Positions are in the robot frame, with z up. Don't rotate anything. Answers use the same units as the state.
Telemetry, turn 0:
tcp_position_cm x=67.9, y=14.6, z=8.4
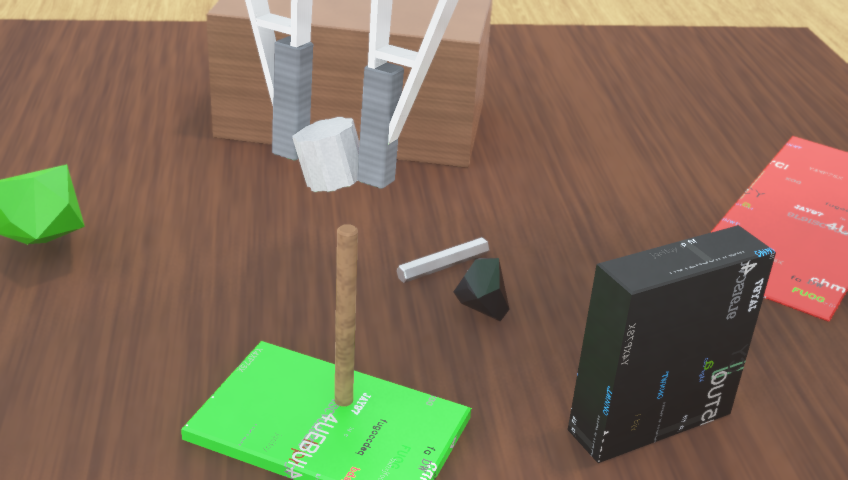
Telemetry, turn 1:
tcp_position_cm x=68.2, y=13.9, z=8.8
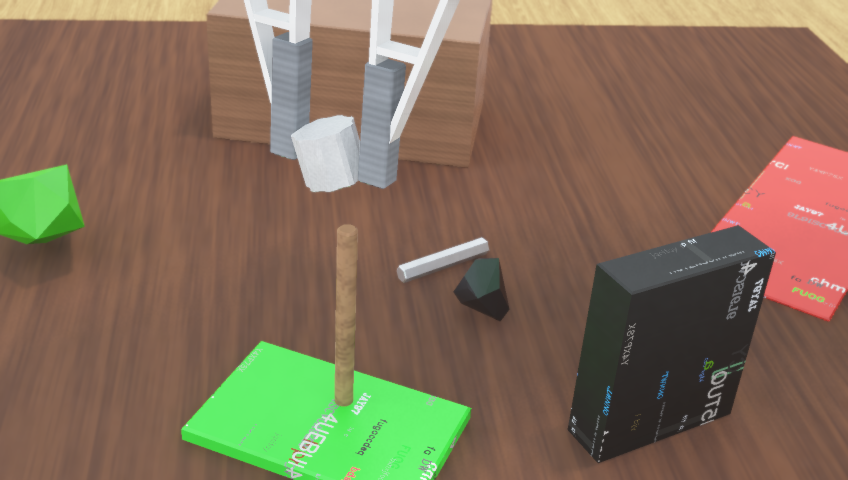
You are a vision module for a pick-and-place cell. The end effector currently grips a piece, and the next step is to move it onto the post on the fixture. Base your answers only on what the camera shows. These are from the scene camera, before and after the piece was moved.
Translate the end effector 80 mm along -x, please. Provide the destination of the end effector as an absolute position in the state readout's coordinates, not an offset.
x=60.2, y=13.9, z=8.8
